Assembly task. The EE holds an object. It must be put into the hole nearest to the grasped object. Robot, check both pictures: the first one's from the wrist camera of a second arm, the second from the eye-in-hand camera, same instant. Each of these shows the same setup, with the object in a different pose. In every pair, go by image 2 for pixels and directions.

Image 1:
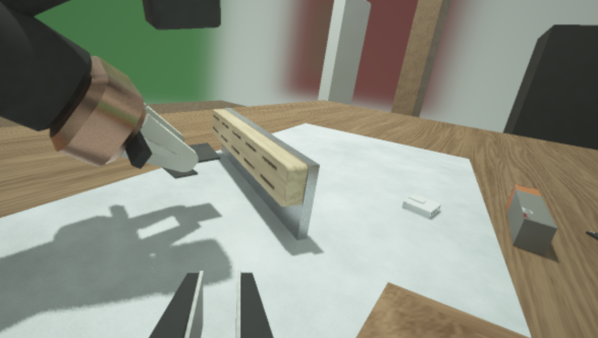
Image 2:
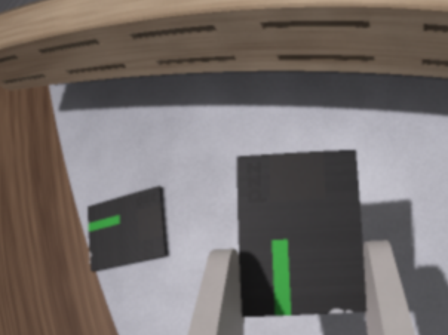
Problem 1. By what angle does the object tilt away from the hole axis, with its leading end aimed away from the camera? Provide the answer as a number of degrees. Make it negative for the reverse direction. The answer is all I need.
-0.8

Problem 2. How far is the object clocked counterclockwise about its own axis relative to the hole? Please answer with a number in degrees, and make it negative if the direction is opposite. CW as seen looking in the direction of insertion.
-10.4

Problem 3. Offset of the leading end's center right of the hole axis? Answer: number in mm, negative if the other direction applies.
0.6

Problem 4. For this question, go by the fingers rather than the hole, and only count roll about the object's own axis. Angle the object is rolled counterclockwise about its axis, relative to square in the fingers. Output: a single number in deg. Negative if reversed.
-0.1

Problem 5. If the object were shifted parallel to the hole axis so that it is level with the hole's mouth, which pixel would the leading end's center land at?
(315,30)

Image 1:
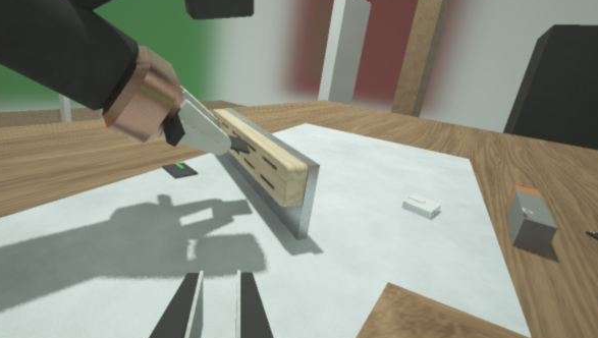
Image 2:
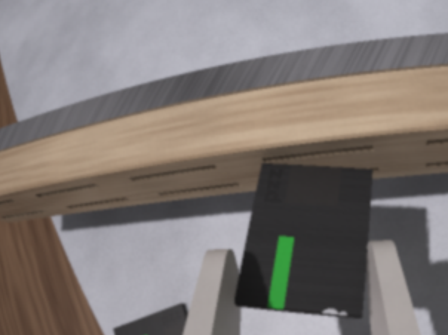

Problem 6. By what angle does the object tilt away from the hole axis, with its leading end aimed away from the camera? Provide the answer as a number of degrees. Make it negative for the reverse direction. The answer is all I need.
14.5

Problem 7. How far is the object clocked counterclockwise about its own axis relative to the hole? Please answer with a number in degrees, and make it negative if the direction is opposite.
-7.9

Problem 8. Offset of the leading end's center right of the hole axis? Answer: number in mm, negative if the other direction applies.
-0.1

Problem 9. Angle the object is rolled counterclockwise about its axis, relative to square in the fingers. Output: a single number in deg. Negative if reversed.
2.5

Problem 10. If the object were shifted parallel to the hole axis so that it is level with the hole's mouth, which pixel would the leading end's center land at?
(316,153)

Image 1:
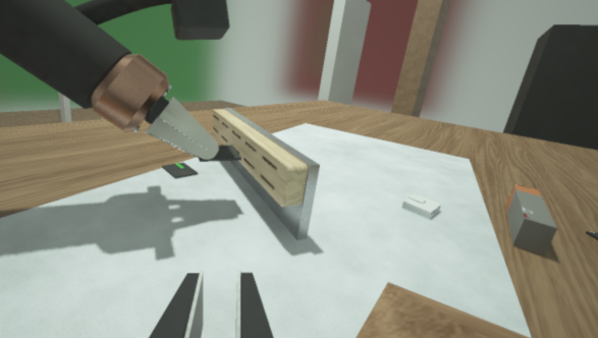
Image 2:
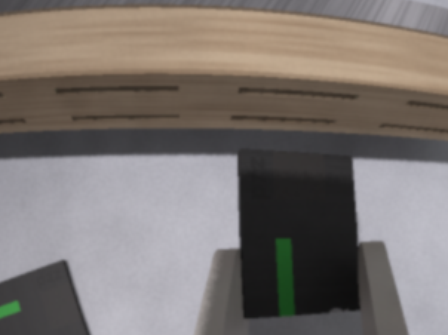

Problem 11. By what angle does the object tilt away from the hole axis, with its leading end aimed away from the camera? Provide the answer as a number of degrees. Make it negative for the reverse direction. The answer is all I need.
0.0

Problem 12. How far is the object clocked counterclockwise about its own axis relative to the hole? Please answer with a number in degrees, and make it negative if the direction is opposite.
-6.5

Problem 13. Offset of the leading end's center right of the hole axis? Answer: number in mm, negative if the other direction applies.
-1.2

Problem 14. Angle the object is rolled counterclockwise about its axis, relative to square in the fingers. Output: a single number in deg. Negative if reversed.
-23.2

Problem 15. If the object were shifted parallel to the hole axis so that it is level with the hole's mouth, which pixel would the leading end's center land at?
(294,102)

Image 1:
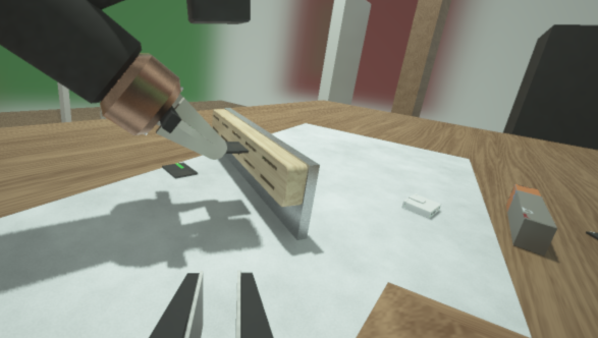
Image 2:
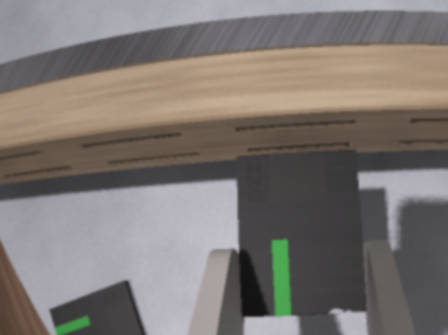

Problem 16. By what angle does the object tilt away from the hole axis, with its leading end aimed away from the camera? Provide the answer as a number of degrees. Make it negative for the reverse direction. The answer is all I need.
0.0

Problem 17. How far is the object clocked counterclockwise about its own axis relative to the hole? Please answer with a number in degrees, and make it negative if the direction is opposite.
0.0

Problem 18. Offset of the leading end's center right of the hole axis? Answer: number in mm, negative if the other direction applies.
0.0

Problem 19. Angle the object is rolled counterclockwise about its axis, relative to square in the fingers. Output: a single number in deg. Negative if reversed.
0.0

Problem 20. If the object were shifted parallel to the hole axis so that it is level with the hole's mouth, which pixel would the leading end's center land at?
(295,125)
